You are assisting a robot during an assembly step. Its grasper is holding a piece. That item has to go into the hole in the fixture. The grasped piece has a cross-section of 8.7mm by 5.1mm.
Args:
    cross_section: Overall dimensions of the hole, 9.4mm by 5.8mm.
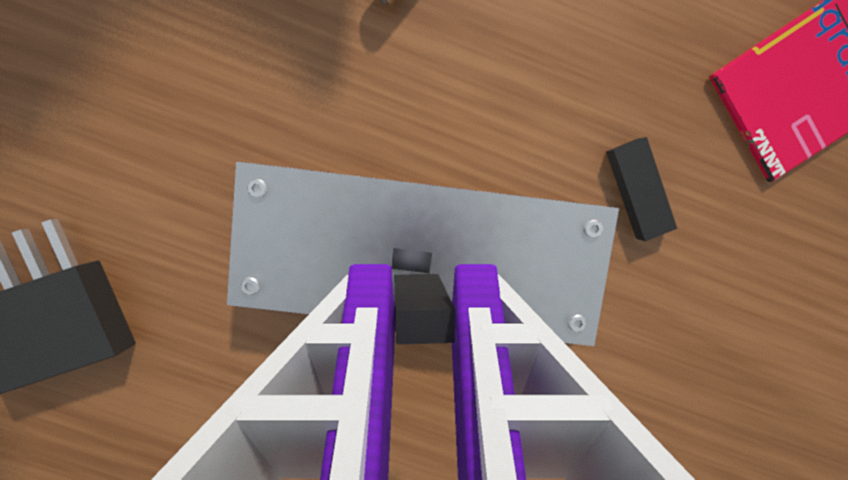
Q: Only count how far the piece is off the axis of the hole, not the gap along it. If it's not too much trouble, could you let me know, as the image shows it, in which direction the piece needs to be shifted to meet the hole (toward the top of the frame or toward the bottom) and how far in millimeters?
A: Toward the top of the frame, 1 mm
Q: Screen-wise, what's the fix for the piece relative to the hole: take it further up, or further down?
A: Take it further up on the screen.
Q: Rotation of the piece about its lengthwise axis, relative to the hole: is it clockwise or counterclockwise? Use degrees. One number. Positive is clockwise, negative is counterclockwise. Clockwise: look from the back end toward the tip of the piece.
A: -7
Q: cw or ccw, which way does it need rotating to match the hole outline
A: cw
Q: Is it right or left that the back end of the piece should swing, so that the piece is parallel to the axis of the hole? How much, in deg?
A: left, 3°
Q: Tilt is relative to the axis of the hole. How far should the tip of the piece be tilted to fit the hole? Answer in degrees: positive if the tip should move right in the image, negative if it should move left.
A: +3°
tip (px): [416, 286]
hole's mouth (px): [411, 262]
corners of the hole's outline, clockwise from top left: [393, 248], [432, 252], [429, 276], [390, 271]
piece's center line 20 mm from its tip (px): [423, 316]
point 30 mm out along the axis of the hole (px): [409, 292]
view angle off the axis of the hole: 10°
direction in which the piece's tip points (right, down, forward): [-0.07, -0.15, 0.99]
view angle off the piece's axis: 14°
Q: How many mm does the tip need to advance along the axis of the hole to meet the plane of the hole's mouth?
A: Unclear when looking along the axis: about 13 to 25 mm. A look from the side would help.
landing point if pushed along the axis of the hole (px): [416, 267]
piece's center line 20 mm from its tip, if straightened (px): [416, 316]
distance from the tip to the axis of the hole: 2 mm
